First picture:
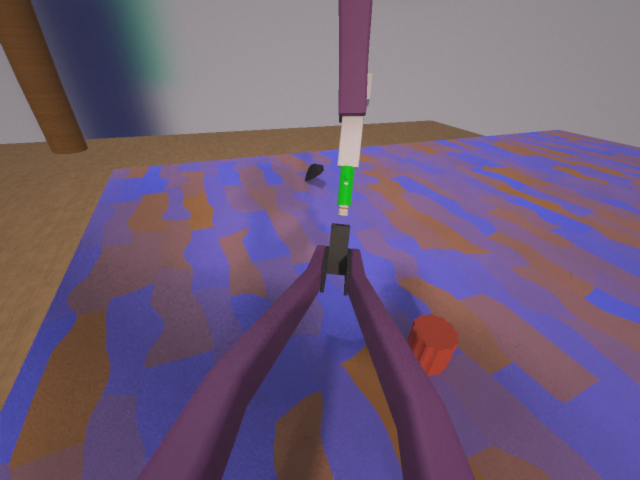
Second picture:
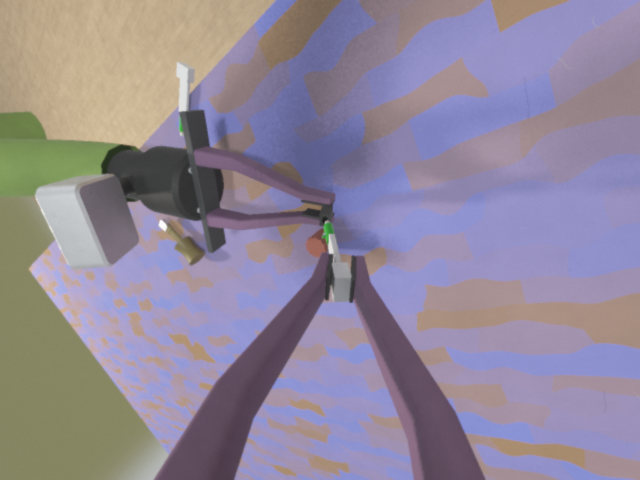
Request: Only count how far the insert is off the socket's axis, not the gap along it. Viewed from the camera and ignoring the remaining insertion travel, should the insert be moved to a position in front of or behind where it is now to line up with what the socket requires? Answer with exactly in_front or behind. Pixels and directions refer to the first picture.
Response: in_front

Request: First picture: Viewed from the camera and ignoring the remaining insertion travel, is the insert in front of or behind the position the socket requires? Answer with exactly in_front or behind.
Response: behind

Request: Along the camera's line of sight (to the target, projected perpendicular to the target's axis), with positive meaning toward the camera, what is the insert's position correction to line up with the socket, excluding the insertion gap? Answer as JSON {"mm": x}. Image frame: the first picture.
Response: {"mm": 2.0}

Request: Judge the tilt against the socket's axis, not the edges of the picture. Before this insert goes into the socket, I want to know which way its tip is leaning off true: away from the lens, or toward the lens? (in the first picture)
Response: Toward the lens
